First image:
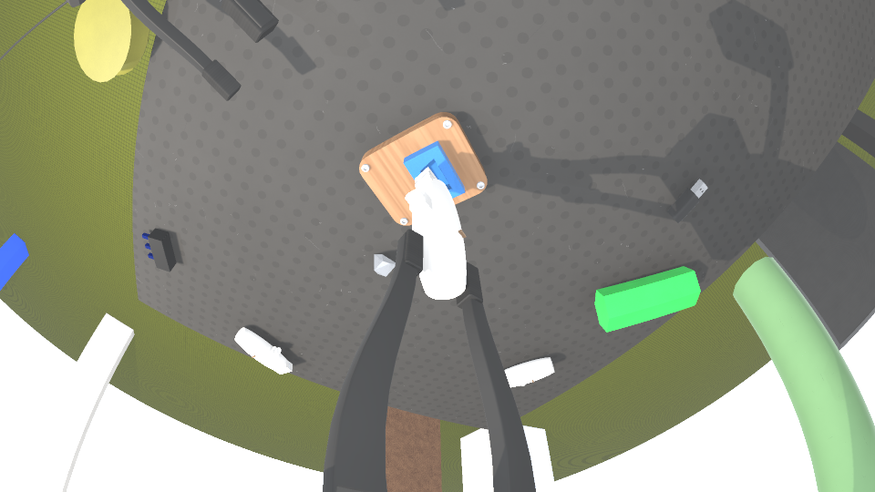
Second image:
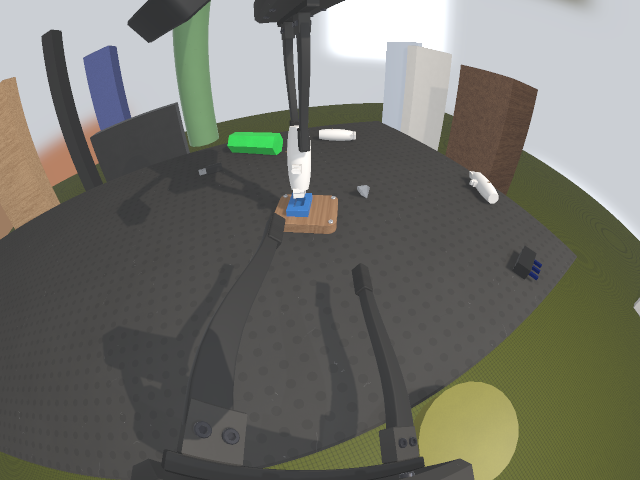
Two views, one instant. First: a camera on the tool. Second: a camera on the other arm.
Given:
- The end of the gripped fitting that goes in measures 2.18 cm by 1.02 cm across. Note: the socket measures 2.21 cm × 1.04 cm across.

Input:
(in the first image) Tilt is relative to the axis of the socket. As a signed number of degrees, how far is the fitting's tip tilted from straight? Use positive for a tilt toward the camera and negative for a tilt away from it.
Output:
+10°
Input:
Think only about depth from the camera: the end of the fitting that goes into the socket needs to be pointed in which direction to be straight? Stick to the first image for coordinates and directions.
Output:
Away from the camera
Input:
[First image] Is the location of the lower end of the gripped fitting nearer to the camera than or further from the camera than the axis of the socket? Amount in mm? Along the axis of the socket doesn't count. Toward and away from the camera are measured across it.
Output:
2 mm nearer
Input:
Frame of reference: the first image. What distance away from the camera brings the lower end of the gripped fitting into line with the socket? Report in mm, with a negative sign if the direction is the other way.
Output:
2
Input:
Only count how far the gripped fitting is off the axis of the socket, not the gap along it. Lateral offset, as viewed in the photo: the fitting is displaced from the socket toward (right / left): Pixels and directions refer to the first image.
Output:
Left
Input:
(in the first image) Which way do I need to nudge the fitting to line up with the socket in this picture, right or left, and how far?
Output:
Right, 3 mm
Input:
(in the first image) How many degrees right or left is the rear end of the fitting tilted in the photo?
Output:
5° right.
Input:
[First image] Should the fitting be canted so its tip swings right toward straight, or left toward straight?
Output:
Right
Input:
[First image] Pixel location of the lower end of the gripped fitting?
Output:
[429, 183]
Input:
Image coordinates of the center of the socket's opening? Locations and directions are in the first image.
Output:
[435, 178]
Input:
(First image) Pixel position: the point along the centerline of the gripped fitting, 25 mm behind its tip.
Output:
[434, 214]
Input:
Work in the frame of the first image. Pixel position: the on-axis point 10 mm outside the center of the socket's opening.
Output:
[435, 186]
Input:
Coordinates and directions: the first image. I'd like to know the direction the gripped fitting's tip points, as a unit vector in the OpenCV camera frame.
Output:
[-0.11, -0.74, 0.66]
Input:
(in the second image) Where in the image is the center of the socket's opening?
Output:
[299, 201]
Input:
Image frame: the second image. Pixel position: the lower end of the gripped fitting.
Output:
[300, 194]
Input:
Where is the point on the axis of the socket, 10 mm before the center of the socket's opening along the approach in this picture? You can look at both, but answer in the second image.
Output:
[298, 192]
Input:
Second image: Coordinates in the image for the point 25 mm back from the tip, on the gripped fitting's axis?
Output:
[299, 171]
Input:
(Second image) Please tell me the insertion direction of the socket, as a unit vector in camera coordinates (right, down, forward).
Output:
[0.02, 0.74, 0.67]
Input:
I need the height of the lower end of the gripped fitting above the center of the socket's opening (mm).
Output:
10
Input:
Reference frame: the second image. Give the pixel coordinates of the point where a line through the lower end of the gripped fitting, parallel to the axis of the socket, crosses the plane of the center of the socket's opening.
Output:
[300, 202]
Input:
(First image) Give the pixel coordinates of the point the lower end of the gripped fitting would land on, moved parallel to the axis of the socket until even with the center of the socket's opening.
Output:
[430, 175]
